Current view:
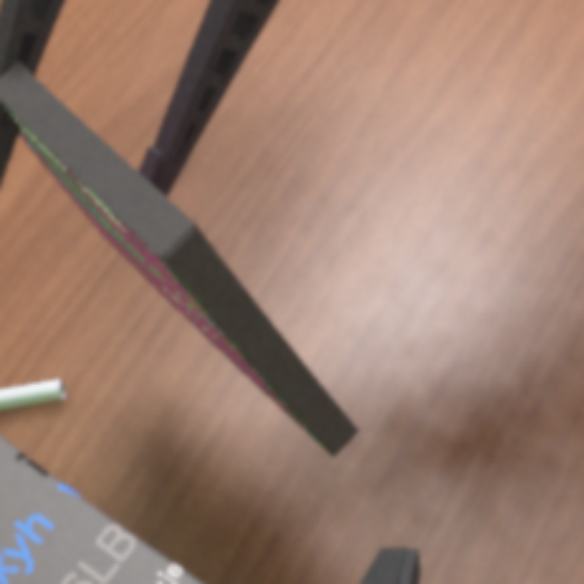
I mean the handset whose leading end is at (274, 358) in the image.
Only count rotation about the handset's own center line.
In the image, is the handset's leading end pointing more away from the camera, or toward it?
toward
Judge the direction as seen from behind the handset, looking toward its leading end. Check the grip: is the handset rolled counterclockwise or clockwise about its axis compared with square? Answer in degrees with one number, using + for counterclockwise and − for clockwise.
31
